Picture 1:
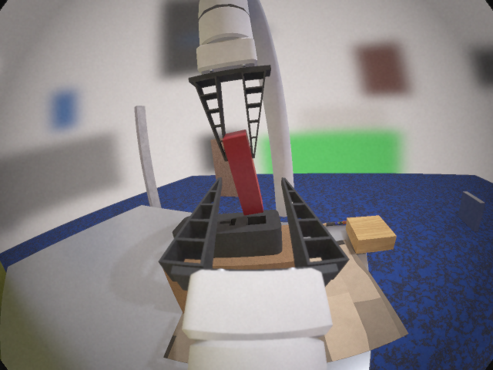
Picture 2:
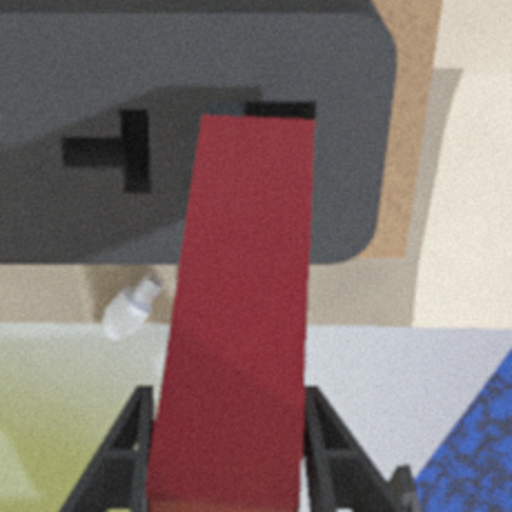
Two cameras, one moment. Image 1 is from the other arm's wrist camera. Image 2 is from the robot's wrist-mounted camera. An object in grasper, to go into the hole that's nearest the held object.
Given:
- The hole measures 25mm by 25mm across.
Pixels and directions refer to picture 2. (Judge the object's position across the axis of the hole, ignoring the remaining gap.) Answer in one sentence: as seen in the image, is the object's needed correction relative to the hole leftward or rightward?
Its needed correction is rightward.
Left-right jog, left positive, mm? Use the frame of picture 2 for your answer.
-1 mm
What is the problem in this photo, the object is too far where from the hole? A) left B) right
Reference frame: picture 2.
A
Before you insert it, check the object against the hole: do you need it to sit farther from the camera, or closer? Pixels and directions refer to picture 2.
Farther
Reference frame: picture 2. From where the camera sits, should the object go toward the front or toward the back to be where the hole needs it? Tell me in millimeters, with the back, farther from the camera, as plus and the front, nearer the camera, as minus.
+4 mm
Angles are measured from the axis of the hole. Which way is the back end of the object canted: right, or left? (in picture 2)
It's canted left.
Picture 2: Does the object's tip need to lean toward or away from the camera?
It needs to lean away from the camera.
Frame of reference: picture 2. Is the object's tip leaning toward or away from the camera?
It's leaning toward the camera.
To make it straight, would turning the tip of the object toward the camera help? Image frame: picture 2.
No
